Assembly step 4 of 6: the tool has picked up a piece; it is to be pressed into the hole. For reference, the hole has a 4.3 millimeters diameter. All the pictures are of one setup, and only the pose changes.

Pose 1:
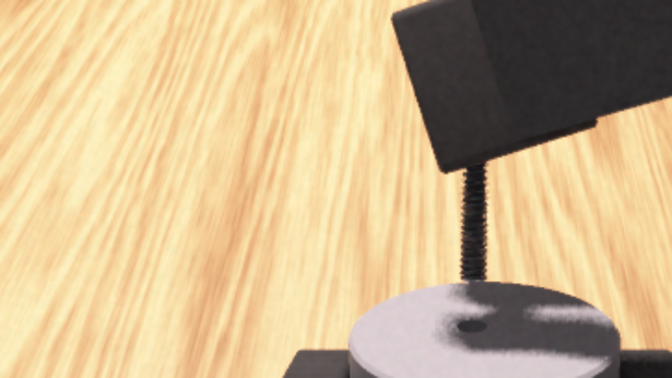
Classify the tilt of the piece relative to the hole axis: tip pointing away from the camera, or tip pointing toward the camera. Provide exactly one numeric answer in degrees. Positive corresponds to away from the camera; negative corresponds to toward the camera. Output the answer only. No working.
-10

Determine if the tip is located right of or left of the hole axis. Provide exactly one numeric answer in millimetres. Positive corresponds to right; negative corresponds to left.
0.2

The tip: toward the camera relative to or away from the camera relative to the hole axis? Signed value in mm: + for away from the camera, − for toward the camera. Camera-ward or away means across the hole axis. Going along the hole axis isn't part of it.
1.2

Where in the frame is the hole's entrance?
(472, 326)

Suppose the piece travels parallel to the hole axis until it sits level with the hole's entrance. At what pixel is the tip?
(473, 322)

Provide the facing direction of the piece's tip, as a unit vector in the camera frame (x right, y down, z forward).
[-0.02, 0.99, 0.17]

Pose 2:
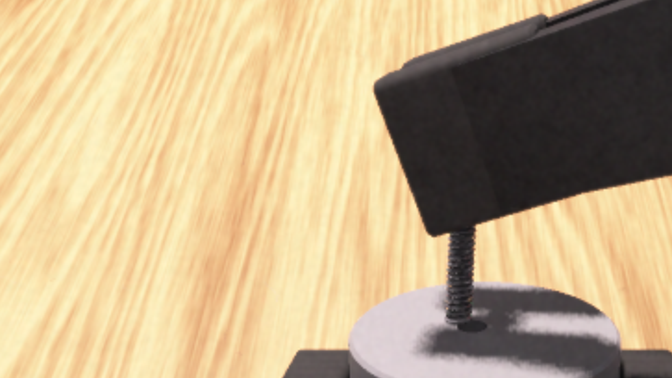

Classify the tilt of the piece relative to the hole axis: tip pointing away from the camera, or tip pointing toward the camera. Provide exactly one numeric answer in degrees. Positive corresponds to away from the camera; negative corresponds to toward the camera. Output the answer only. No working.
-1

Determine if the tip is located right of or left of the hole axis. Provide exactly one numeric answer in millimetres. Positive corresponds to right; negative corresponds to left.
-2.0

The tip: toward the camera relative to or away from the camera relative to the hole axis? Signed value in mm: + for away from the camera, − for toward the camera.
2.0

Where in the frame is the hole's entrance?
(472, 326)

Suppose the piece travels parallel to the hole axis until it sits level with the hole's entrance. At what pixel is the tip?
(458, 320)

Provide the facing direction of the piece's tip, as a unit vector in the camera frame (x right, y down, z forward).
[-0.06, 0.94, 0.32]

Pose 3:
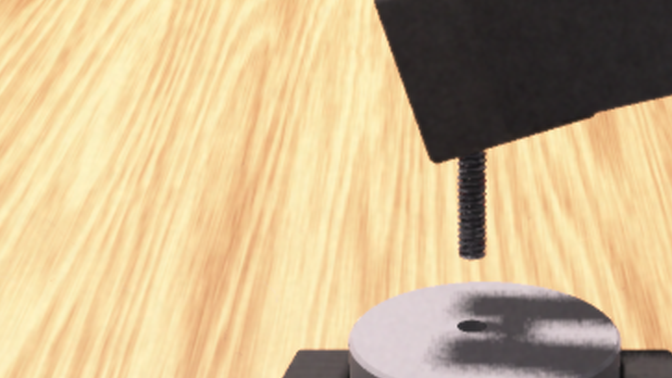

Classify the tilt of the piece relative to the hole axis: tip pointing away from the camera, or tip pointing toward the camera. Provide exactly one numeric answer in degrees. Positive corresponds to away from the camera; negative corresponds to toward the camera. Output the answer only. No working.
0

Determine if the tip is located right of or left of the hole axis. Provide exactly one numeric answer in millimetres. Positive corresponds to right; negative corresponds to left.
0.0

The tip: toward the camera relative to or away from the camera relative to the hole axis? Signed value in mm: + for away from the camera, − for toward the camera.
0.0

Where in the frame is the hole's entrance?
(472, 326)

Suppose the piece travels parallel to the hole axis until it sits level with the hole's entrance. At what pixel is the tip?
(472, 326)

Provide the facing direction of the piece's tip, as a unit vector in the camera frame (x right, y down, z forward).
[-0.01, 0.94, 0.35]

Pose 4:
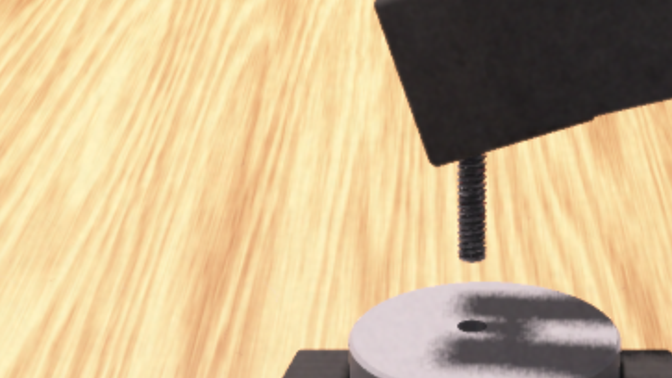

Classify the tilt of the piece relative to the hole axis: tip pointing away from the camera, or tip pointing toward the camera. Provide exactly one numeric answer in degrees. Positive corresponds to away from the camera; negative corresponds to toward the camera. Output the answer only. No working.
0

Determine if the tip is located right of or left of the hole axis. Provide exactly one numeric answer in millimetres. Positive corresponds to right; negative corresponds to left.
0.0

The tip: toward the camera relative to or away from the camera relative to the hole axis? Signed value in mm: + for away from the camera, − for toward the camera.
0.0

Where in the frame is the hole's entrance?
(472, 326)

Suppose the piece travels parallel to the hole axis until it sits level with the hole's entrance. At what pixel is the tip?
(472, 326)

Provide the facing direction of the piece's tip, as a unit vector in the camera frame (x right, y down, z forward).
[-0.01, 0.94, 0.34]

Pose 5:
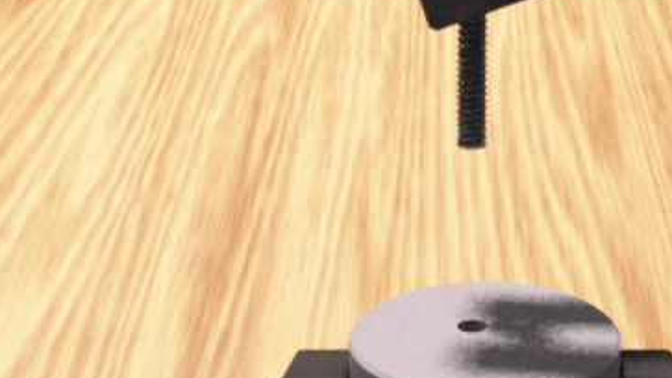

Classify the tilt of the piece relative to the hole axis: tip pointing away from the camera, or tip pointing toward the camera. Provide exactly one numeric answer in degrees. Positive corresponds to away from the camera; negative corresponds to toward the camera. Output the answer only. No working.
2

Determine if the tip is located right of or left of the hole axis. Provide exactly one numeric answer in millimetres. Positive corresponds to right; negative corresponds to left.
0.0

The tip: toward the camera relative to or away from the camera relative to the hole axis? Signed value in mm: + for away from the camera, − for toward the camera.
-0.1

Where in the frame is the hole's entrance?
(472, 326)

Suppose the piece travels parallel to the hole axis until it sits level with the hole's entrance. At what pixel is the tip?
(471, 326)

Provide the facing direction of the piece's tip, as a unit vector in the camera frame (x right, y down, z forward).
[-0.02, 0.92, 0.38]
